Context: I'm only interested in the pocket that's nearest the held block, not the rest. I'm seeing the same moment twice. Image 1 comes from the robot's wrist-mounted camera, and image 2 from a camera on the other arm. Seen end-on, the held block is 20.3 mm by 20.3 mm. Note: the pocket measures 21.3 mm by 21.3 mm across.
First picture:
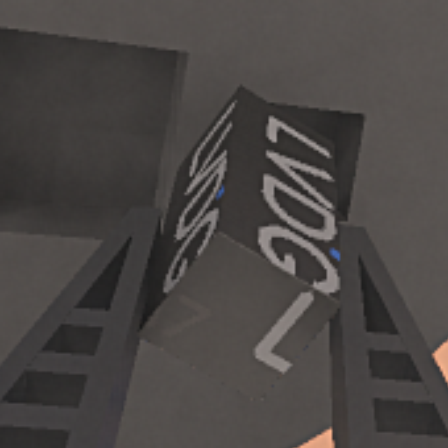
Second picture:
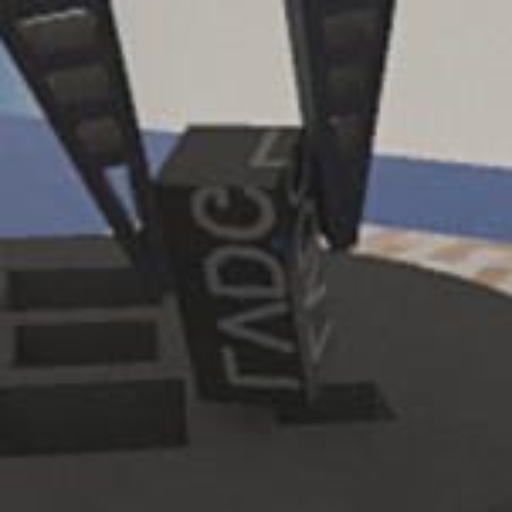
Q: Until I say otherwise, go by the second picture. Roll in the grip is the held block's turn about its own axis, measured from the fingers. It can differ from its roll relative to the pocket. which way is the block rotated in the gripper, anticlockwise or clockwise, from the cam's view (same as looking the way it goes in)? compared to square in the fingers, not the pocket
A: clockwise
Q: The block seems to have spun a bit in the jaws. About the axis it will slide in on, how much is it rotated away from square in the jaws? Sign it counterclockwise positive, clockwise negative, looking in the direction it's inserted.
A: -29°
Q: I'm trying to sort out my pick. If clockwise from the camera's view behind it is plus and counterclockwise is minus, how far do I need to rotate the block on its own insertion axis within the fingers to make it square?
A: -29°
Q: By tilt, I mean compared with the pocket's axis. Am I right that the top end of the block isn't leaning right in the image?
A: Yes
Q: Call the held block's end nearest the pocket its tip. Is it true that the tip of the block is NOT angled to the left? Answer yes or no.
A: yes
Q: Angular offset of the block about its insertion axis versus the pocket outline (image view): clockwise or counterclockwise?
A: clockwise
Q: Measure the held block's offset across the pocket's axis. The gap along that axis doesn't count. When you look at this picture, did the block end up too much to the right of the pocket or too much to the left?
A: left
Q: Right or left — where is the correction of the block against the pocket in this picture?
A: Right
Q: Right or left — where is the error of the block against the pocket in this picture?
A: Left
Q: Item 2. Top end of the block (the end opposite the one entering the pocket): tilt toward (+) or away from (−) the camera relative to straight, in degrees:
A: 18°
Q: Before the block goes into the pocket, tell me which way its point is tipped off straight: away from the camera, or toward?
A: Away
